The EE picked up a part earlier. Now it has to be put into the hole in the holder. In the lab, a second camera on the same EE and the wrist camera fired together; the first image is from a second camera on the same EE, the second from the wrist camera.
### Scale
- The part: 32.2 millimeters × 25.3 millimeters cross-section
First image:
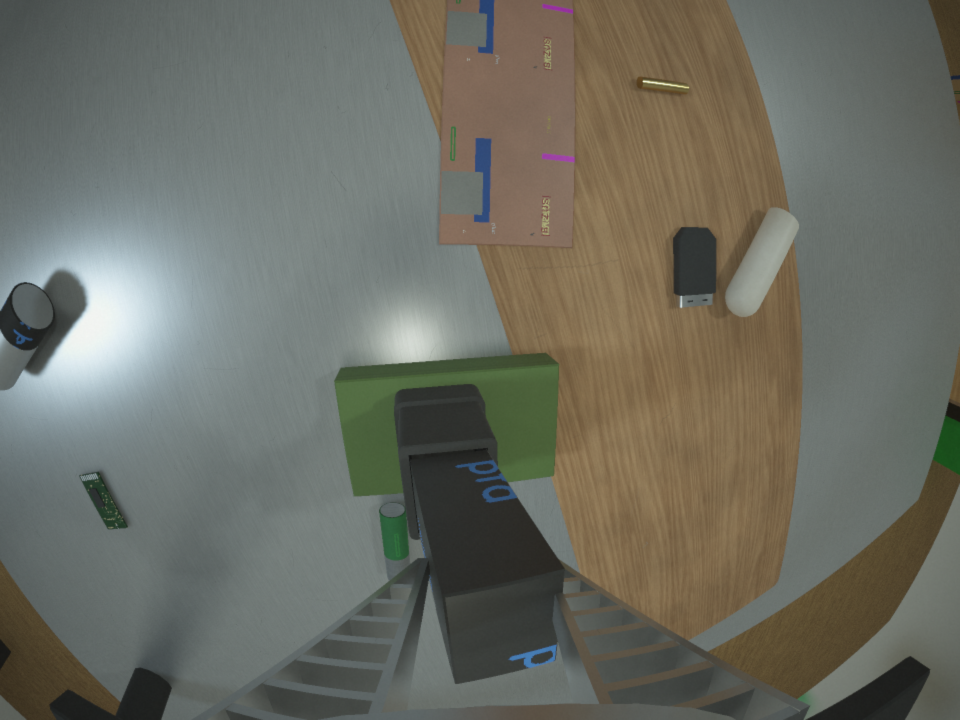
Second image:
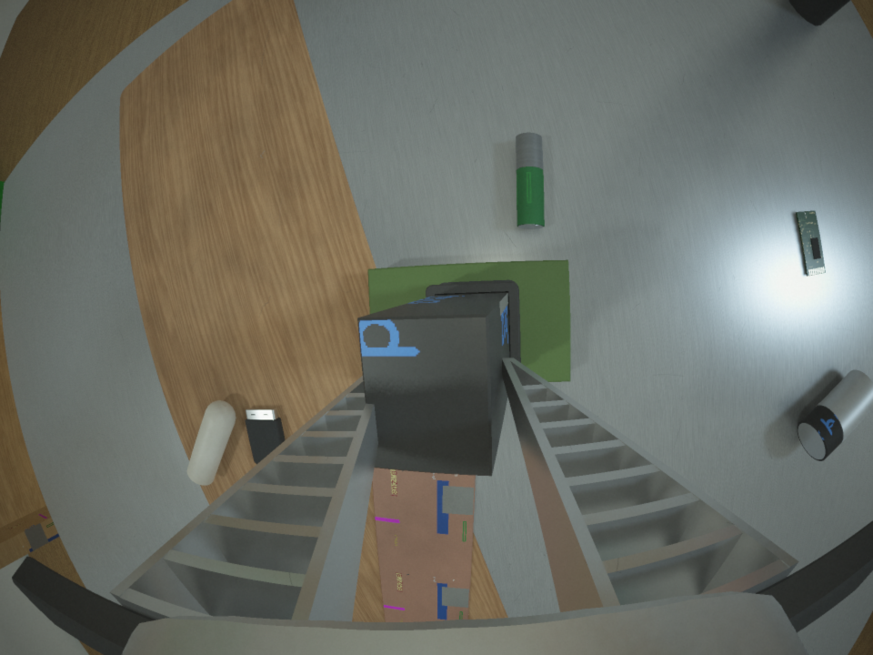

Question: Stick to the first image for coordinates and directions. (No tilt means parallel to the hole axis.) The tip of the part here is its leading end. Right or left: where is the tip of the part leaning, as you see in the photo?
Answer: left
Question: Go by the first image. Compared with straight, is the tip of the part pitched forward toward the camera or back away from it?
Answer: The tip is pitched back away from the camera.
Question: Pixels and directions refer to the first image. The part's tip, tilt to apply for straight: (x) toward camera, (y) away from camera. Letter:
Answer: x
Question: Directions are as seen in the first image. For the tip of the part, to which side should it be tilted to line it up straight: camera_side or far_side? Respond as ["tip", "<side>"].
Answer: ["tip", "camera_side"]
